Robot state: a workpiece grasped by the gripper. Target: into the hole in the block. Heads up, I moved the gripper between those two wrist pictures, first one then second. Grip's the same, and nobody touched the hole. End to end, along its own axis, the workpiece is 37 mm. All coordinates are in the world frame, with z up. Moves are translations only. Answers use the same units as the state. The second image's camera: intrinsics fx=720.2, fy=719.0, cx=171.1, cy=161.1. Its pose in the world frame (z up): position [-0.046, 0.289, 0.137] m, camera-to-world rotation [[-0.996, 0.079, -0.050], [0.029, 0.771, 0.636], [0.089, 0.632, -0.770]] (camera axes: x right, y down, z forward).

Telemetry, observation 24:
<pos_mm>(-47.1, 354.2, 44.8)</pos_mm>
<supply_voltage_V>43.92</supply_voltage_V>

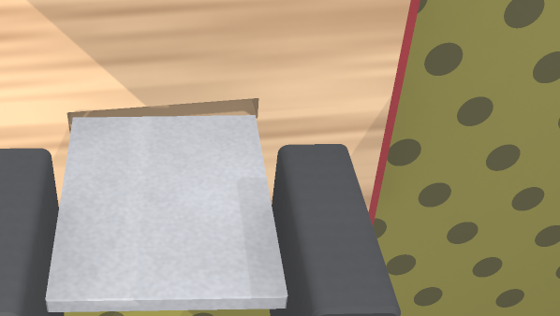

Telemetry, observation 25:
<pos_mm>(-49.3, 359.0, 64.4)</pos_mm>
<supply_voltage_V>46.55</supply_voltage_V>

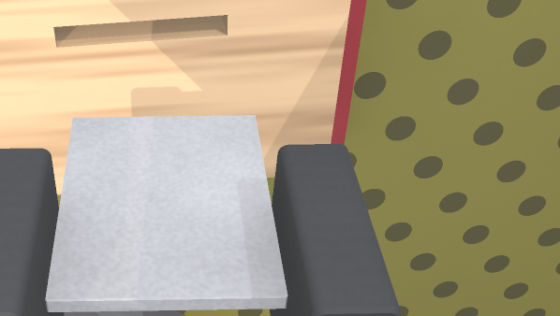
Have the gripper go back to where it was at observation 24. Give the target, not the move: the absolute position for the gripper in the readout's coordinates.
(-47.1, 354.2, 44.8)

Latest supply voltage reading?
46.55 V
